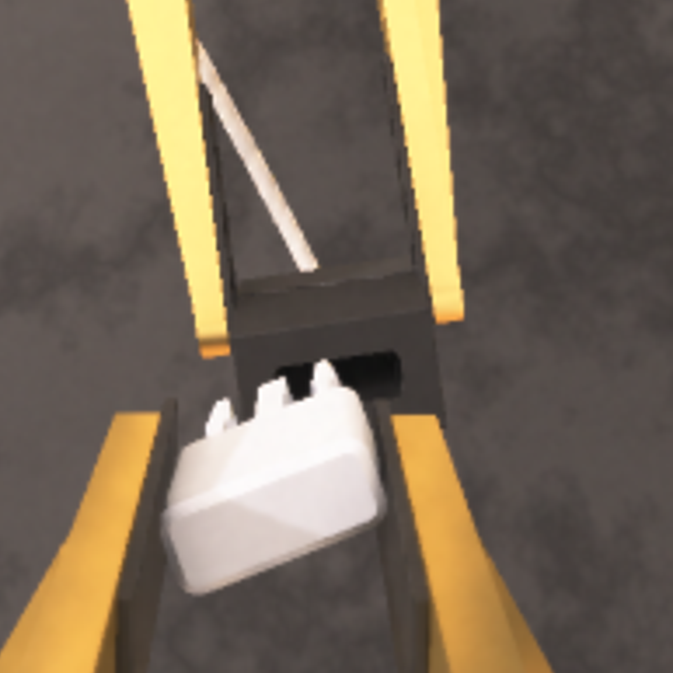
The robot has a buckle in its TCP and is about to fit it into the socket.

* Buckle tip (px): (279, 401)
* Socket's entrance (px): (339, 382)
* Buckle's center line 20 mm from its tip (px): (276, 448)
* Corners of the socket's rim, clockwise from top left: (272, 368), (398, 349), (405, 396), (279, 415)
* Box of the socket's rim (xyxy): [272, 349, 405, 415]
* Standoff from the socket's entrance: 0.0203 m
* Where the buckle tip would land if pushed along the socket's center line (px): (280, 354)
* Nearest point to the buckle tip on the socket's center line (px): (345, 432)
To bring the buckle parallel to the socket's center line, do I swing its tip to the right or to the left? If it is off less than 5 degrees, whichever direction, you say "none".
none
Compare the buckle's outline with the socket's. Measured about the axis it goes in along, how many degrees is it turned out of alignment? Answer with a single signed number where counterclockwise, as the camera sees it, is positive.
+12.5 degrees
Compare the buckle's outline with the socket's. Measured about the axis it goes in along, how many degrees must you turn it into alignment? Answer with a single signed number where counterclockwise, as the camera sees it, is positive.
-12.5 degrees
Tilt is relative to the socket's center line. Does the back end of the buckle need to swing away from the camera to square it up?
Yes
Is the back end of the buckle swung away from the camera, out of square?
No
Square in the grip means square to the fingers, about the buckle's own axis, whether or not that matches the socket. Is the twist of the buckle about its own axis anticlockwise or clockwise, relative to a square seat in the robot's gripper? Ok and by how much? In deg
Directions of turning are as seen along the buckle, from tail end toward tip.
21.5 degrees anticlockwise
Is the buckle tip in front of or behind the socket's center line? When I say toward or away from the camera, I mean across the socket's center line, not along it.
In front
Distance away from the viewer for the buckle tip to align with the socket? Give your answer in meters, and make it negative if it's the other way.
0.0042
